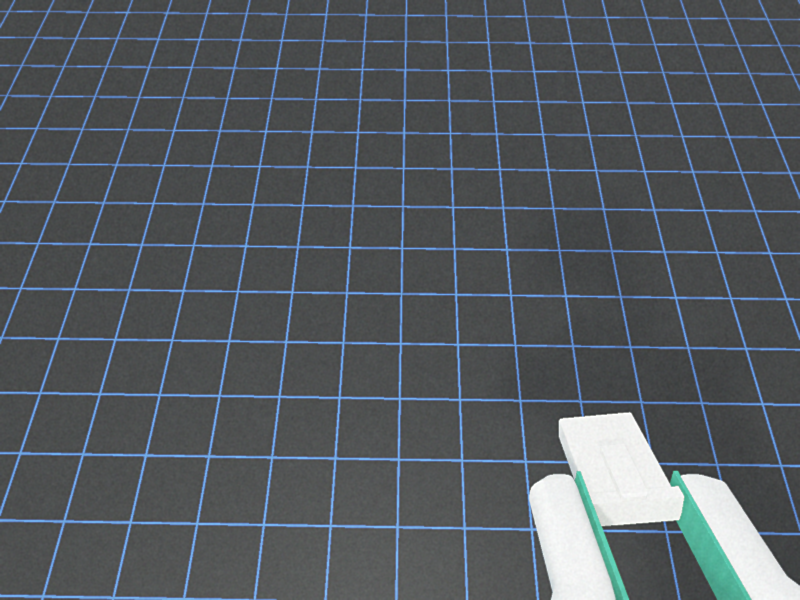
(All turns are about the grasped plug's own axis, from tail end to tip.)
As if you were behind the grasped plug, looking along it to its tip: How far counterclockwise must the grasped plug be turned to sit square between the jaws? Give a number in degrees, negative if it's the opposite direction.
-6.7
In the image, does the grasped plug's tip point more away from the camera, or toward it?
Away
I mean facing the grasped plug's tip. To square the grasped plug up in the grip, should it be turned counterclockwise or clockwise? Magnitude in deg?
6.7 degrees counterclockwise
